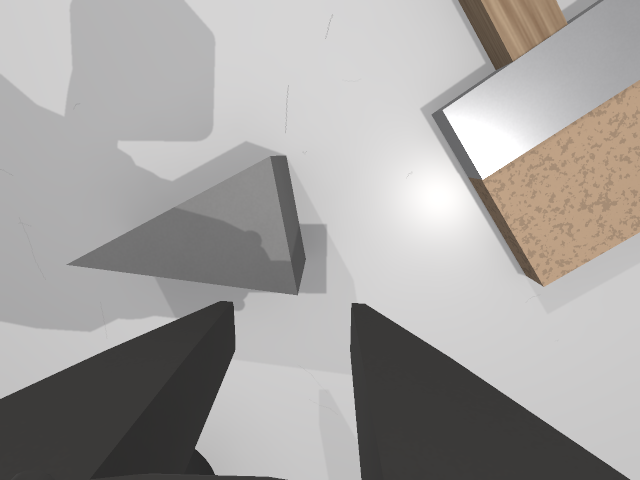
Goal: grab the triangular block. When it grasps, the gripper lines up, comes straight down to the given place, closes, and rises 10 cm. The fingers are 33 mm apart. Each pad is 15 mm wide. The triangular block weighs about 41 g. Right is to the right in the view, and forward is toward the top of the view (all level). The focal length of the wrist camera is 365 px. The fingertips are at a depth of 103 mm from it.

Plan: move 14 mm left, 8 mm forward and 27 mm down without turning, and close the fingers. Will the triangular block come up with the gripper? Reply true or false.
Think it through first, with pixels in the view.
Open fingertips: [212, 269] and [305, 270]
Their height above the table: 13 mm
Way in: a finger hits the triangular block at [177, 278].
Answer: false

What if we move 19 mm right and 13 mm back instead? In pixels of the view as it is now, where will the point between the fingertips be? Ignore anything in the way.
[356, 368]

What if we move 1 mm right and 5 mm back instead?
[296, 341]

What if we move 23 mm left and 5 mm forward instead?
[209, 309]

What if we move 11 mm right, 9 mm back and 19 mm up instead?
[329, 399]

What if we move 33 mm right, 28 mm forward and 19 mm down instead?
[403, 218]

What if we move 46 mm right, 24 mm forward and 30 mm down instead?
[432, 222]
